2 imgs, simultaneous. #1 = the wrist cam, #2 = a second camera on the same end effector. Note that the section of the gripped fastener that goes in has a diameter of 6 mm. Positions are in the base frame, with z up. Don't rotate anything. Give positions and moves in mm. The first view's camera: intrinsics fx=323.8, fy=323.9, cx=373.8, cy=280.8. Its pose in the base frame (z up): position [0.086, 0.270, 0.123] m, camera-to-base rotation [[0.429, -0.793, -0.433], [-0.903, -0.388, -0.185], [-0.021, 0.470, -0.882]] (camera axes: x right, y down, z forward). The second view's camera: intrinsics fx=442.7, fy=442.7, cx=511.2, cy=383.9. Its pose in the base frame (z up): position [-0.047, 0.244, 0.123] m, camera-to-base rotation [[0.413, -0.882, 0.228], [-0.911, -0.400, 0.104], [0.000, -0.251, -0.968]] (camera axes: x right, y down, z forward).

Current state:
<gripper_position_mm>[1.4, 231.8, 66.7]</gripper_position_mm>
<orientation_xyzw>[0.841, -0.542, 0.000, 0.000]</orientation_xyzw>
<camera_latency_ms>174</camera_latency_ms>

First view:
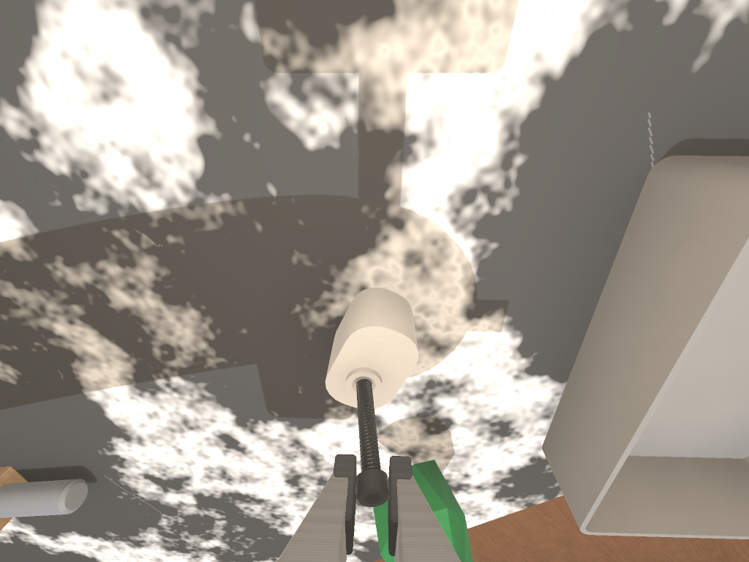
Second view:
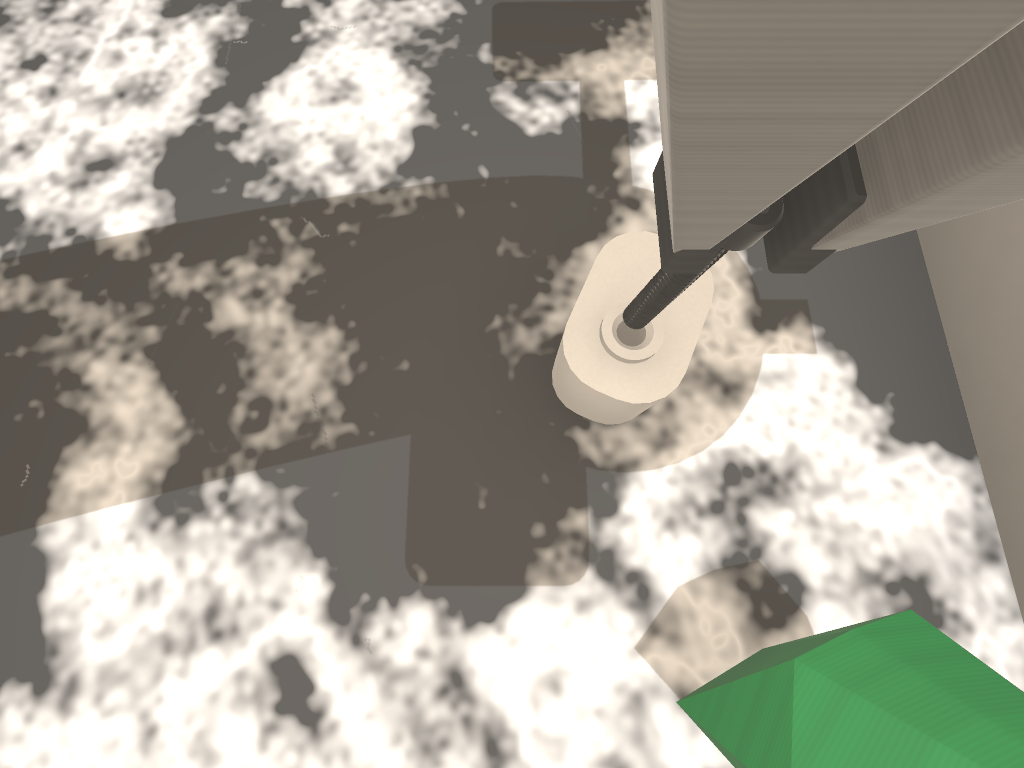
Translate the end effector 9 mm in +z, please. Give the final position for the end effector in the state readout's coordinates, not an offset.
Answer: [1.4, 231.8, 75.7]
